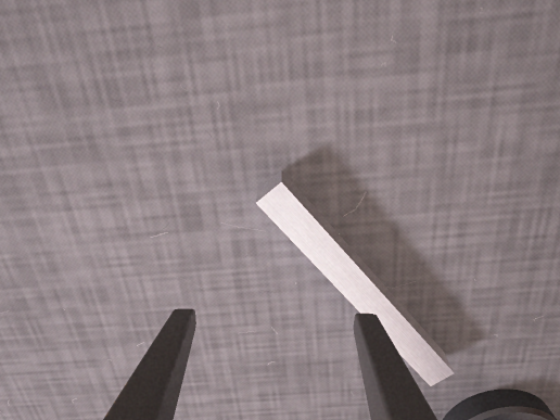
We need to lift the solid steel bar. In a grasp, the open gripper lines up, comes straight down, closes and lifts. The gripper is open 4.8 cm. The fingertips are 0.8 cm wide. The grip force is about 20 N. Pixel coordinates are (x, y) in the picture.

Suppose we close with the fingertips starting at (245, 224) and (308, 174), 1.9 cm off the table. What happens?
It swings in the fingers, since they grip too far from its center of mass.
